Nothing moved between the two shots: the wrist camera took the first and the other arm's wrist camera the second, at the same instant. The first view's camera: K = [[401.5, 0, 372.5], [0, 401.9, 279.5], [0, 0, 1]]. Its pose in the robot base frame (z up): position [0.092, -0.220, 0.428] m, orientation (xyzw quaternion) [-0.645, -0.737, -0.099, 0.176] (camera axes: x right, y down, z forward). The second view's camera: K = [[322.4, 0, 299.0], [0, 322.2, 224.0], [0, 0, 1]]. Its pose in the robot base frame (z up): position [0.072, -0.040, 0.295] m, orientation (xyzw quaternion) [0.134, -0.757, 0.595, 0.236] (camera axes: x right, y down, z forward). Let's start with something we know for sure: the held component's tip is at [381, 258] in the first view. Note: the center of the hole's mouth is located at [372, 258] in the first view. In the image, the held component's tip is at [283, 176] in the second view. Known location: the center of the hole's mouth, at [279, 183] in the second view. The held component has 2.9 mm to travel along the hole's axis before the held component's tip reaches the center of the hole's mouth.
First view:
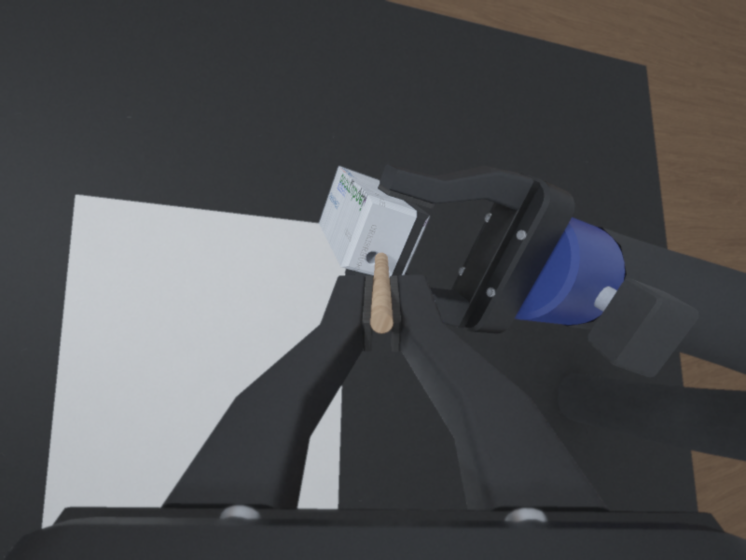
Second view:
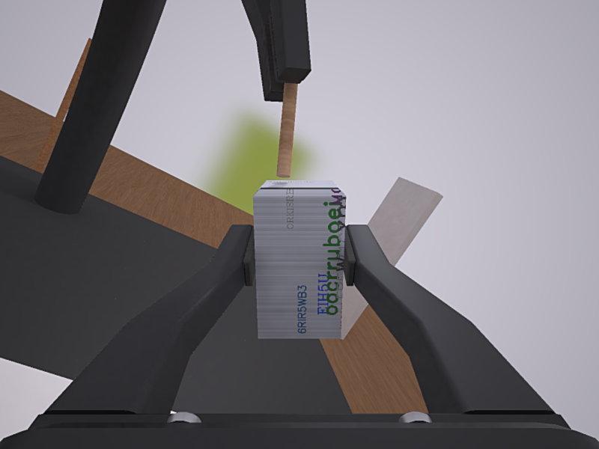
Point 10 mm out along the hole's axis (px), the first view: [380, 268]
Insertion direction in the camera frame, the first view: [-0.28, -0.44, 0.85]
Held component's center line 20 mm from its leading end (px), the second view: [287, 123]
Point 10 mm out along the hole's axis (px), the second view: [279, 156]
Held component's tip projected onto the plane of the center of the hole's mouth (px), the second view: [283, 184]
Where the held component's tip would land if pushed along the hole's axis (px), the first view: [379, 256]

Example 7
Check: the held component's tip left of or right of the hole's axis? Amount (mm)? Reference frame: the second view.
1.4 mm right

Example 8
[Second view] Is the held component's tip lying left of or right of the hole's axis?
Right

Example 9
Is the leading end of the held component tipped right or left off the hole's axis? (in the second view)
Left

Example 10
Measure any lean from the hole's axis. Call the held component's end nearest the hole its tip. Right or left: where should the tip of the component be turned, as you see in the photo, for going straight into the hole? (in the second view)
right

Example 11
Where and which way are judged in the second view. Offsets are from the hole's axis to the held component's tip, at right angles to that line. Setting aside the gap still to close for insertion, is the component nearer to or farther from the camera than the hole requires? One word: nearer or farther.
nearer

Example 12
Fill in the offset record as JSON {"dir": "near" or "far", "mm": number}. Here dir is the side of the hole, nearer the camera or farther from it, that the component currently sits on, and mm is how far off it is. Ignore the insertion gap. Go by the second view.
{"dir": "near", "mm": 2.4}

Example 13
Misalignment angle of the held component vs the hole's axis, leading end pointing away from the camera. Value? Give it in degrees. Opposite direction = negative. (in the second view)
-20

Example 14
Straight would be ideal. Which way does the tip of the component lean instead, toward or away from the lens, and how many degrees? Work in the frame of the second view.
Toward the lens, 20°

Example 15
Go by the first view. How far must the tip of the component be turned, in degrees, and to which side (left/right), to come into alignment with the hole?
17 degrees, left

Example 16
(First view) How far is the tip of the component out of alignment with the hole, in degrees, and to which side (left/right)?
17 degrees, right

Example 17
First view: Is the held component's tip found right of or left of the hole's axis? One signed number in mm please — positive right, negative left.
2.7

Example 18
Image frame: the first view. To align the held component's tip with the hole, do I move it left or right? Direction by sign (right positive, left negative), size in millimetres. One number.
-2.7
